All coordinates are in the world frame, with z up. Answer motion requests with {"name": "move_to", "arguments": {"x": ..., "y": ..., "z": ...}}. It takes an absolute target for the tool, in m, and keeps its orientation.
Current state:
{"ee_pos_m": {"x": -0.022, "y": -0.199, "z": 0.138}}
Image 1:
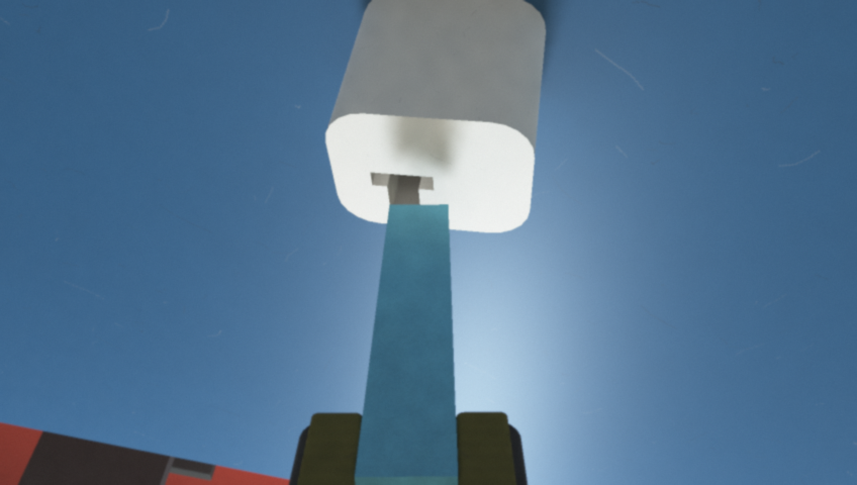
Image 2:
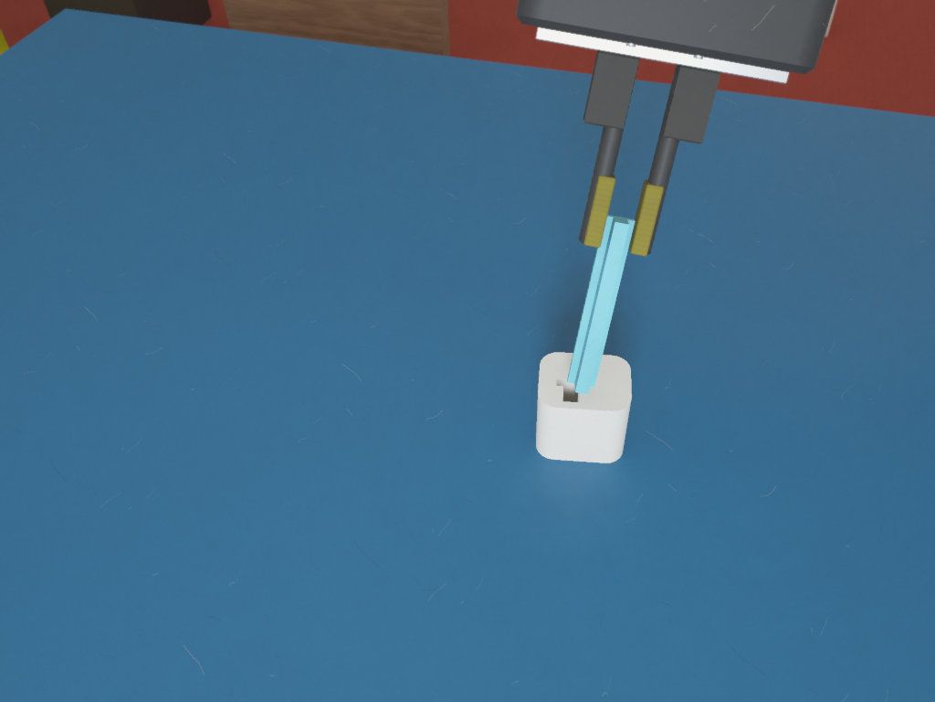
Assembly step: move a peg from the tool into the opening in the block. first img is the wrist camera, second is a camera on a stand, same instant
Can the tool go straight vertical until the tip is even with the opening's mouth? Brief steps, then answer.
Now at {"x": -0.022, "y": -0.199, "z": 0.138}
Move by {"x": 0.000, "y": 0.000, "z": -0.009}
x: -0.022 + 0.000 = -0.022
y: -0.199 + 0.000 = -0.199
z: 0.138 - 0.009 = 0.129
So: {"name": "move_to", "arguments": {"x": -0.022, "y": -0.199, "z": 0.129}}
